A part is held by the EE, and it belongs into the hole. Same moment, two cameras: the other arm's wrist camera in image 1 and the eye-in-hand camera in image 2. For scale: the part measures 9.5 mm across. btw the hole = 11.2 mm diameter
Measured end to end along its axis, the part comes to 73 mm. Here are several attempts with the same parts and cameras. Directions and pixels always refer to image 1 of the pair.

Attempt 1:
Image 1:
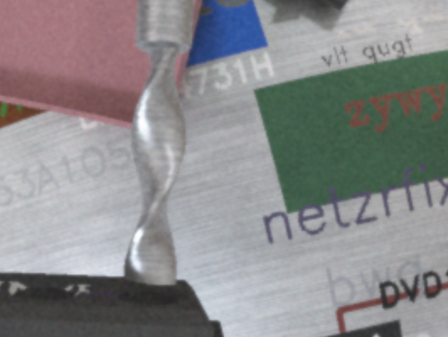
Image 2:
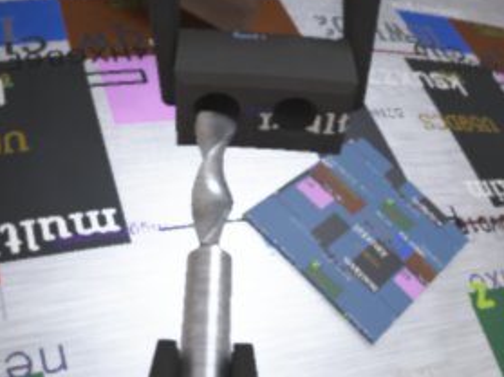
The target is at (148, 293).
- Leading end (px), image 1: (149, 280)
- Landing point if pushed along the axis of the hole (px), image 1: (148, 293)

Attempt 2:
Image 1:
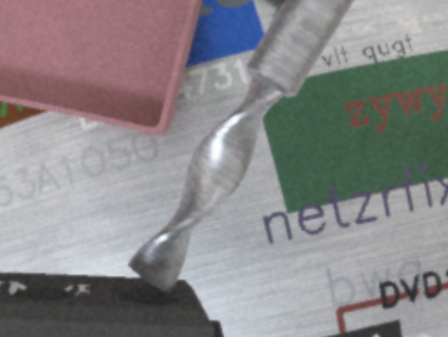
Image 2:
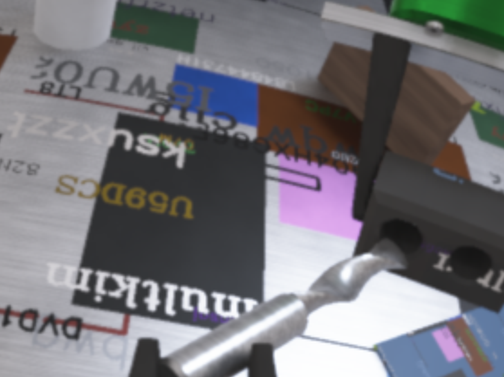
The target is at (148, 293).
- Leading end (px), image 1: (149, 277)
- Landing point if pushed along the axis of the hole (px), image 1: (148, 289)

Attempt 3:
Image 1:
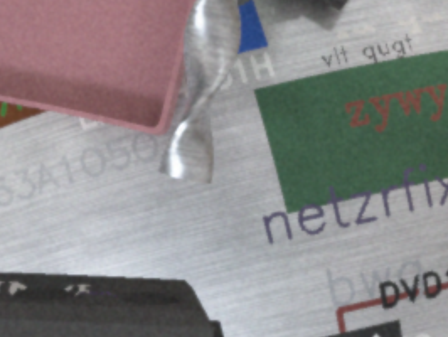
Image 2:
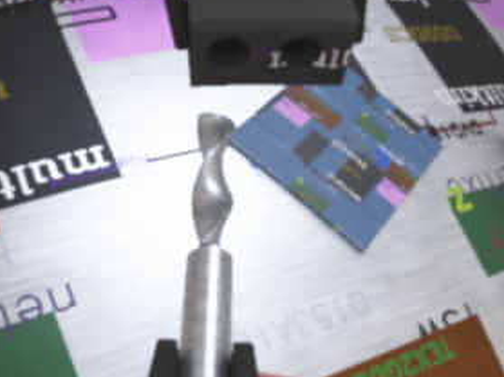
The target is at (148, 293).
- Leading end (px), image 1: (184, 177)
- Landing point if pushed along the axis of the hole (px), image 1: (175, 293)

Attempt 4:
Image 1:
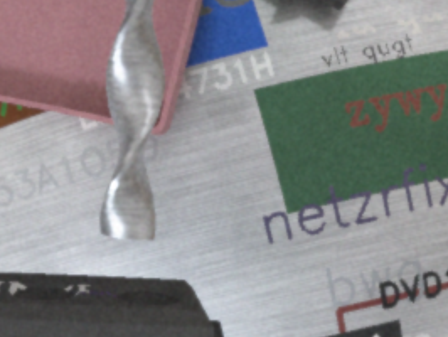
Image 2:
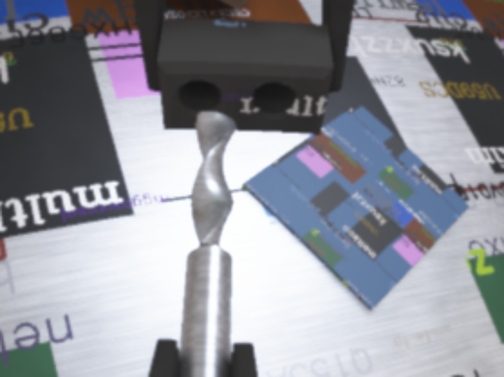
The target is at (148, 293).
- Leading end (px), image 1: (126, 236)
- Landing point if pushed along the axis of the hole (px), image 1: (123, 298)

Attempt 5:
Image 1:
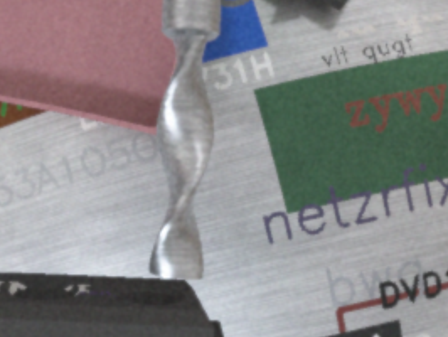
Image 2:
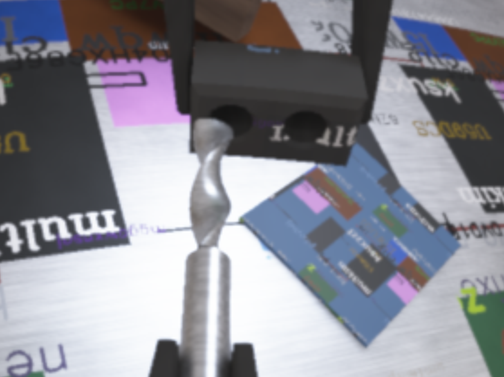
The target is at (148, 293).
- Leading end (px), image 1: (175, 275)
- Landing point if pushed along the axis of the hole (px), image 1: (173, 299)

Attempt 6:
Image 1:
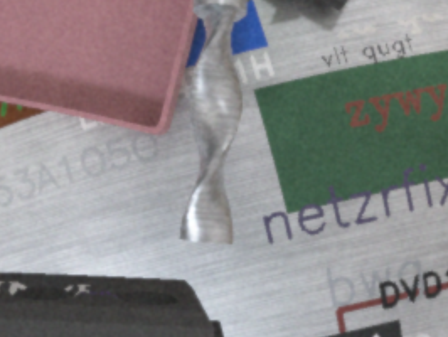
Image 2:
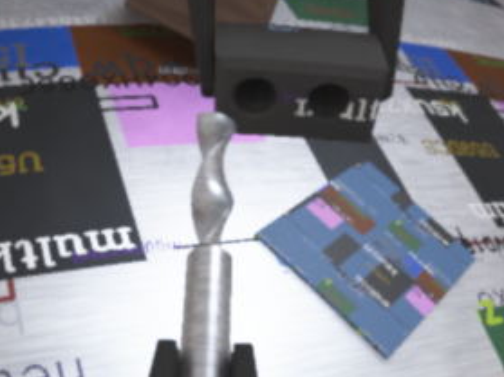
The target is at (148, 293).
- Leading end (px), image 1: (206, 241)
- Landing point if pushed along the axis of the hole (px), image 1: (200, 297)
